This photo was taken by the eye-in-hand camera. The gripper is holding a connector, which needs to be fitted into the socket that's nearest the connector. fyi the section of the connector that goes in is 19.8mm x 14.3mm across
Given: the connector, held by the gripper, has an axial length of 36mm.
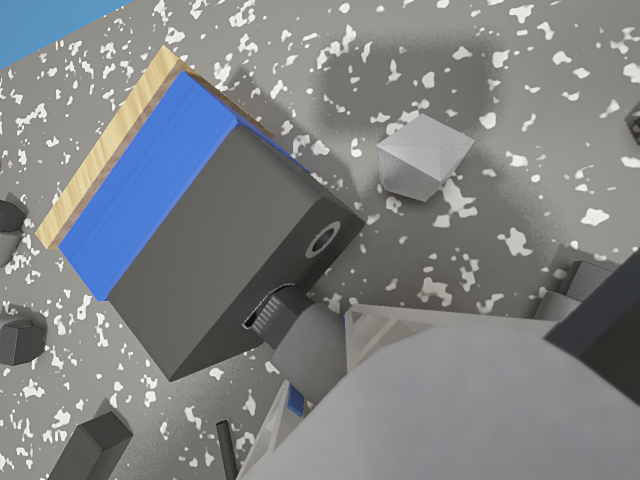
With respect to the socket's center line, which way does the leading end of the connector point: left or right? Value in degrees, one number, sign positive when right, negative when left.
-4
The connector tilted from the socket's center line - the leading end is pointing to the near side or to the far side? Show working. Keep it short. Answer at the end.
If it were straight, the connector would be seen about 75° from end-on
It's seen about 70° from end-on
Its rear end leans 75 - 70 = 5° to the near side, so its leading end points to the far side
Final answer: far side
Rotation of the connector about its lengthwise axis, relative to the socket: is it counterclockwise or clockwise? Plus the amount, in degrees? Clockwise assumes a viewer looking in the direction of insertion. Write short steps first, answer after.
Across its leading end, its midline runs from (256, 330) to (287, 286)
Matched to the socket, that would run from (256, 330) to (287, 286)
So it's rolled about 0°
Final answer: 0°
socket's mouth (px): (266, 306)
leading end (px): (271, 309)
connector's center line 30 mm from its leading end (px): (335, 367)
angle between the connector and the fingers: 62°
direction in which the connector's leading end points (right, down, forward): [-0.74, -0.56, 0.36]
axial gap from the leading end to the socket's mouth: 1.2 mm
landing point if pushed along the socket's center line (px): (269, 306)
